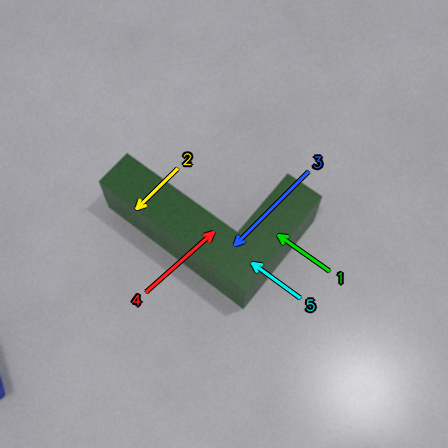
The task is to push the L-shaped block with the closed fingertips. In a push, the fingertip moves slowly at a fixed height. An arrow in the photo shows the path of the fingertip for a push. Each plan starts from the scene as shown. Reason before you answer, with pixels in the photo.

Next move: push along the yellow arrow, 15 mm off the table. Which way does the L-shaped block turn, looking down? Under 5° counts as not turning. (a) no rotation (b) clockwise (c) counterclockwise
Center of mass: (213, 229)
Path: (177, 169) to (137, 208)
Looking along the push, its line passes 44 mm right of the center of mass.
Pushing on the right turns it counterclockwise.
Answer: c

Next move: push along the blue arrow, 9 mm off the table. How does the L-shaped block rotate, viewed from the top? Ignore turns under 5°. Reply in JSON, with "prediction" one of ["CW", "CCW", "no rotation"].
Center of mass: (213, 229)
Path: (307, 172) to (235, 244)
Looking along the push, its line passes 14 mm left of the center of mass.
Pushing on the left turns it clockwise.
Answer: {"prediction": "CW"}
